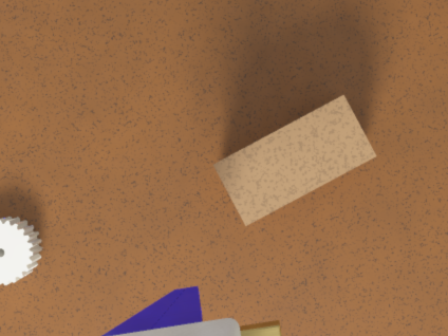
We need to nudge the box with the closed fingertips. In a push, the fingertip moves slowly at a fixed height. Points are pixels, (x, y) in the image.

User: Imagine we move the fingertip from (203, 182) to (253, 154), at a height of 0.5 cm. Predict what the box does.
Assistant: It slides, and turns clockwise by about 15° (seen from above).
